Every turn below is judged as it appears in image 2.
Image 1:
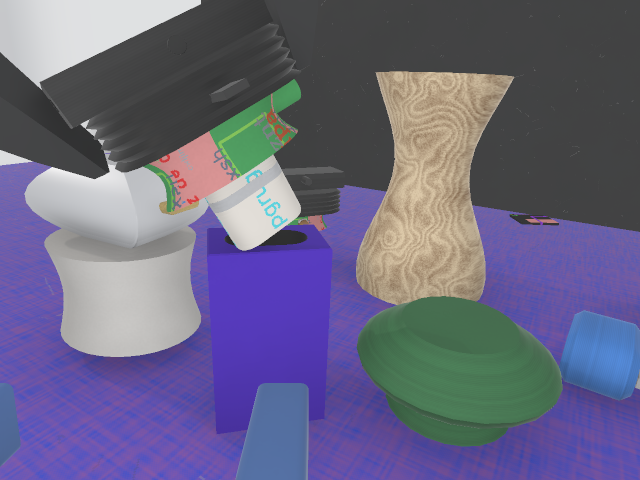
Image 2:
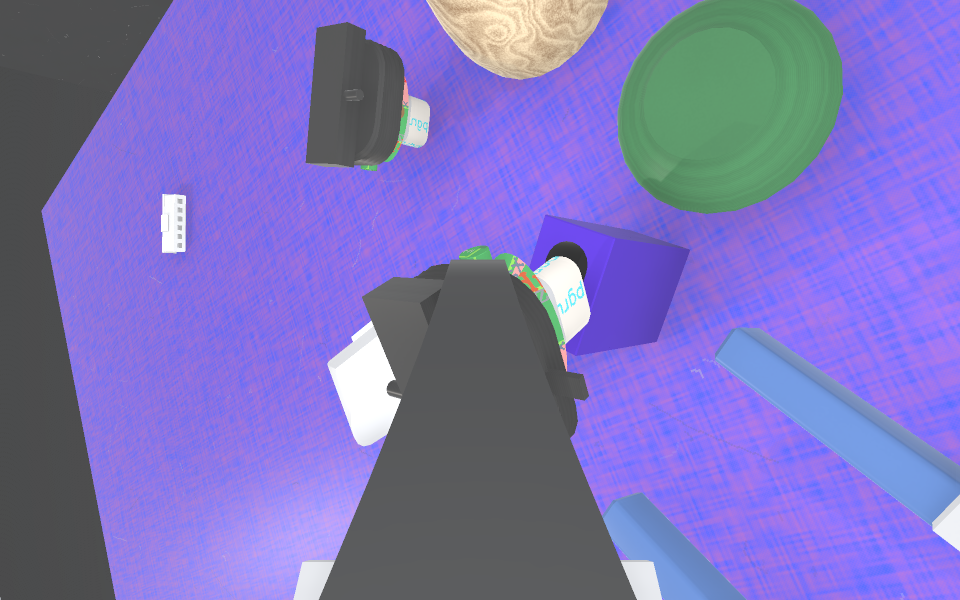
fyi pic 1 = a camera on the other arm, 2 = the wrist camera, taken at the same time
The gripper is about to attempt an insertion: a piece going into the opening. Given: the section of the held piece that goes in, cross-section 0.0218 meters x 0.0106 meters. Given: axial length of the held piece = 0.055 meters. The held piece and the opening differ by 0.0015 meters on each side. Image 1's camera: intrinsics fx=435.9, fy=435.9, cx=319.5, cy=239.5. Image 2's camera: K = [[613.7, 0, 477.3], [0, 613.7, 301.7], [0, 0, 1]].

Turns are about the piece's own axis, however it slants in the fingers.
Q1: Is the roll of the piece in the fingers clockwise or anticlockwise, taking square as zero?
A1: anticlockwise

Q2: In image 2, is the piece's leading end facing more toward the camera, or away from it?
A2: away

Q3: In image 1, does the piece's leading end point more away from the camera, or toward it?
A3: away

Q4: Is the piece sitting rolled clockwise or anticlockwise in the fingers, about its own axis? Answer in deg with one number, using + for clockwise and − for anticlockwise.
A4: -22
